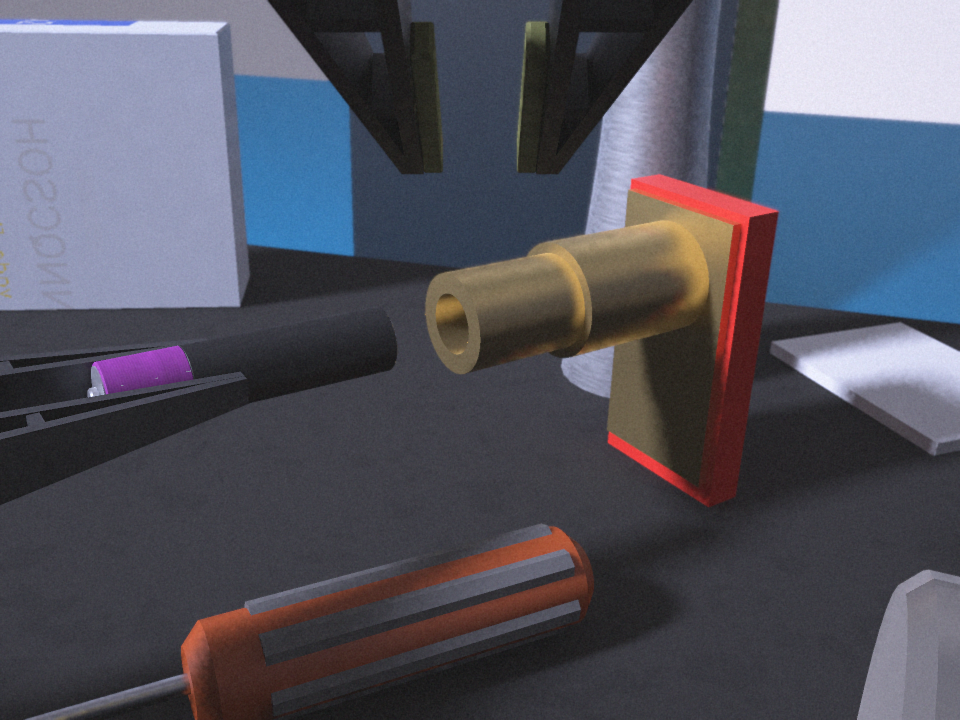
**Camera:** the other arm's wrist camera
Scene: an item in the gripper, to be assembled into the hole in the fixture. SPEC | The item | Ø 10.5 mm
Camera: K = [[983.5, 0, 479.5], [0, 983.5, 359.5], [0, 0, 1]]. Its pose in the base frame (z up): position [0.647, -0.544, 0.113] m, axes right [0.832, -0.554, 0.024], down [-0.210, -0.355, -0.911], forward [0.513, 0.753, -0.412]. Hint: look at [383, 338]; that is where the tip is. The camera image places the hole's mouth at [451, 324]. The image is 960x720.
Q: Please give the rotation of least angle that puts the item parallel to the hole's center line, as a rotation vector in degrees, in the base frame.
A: [0, 0, 1]

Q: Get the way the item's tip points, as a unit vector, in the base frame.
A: [1.00, -0.02, 0.00]

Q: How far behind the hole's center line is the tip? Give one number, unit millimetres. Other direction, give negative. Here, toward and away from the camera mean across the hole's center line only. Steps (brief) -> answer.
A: Tip at [383, 338], hole at [451, 324]
Gap along the axis ≈ 16.9 mm
Pushed straight in, it lands at [471, 318]
Its miss has a component of 20.6 px toward the viewer
Scale that way ≈ 2.93 px/mm
Offset = 20.6 / 2.93 = 7.0 mm
Final answer: -7.0

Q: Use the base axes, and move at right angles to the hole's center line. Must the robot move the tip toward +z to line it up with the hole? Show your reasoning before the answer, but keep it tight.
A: Move toward the bottom of the picture ≈ 0.2 mm, along [0.00, -0.44, -0.90]
Move away from the viewer ≈ 7.1 mm, along [0.00, 0.90, -0.44]
z: 0.2 × -0.9 + 7.1 × -0.44 = -3.3 mm
Final answer: no

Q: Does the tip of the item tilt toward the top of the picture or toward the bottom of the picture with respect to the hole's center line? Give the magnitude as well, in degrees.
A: down, 1°

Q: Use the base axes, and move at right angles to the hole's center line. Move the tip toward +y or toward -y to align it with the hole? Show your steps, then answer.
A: Move toward the bottom of the picture ≈ 0.2 mm, along [0.00, -0.44, -0.90]
Move away from the viewer ≈ 7.1 mm, along [0.00, 0.90, -0.44]
y: 0.2 × -0.44 + 7.1 × 0.9 = 6.3 mm
Final answer: +y

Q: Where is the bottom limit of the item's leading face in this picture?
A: [390, 368]

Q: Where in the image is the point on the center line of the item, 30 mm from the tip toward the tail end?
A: [199, 378]

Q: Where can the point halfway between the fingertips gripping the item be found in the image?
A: [226, 369]

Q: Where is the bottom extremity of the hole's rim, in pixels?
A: [458, 354]

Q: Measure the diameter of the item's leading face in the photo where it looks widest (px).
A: 63 px

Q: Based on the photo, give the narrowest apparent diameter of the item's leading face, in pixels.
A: 26 px

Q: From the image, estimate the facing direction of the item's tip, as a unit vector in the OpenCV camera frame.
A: [0.85, -0.20, 0.49]

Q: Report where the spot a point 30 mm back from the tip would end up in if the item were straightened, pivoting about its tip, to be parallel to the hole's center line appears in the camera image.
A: [201, 379]
